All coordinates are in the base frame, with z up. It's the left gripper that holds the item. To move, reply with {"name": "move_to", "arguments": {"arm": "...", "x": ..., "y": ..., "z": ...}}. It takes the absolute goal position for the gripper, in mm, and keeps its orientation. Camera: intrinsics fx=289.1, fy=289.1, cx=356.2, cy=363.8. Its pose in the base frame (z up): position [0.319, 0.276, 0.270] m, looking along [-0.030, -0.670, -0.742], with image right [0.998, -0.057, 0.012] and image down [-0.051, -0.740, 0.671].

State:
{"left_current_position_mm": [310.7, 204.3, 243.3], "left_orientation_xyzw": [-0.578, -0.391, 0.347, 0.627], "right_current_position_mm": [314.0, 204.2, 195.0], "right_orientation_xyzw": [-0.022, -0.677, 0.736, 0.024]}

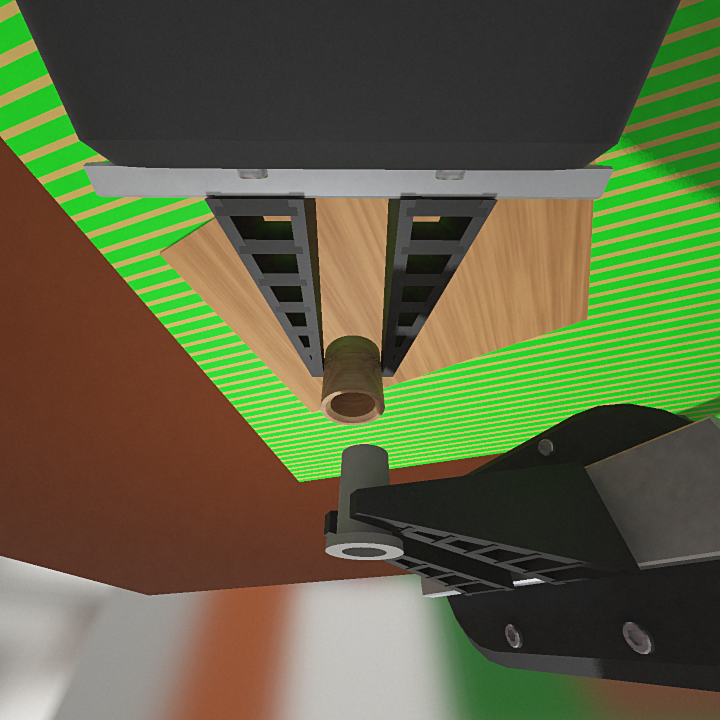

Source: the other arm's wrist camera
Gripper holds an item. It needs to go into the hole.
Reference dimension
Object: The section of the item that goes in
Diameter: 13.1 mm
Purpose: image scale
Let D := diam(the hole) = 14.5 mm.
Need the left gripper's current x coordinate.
310.7 mm
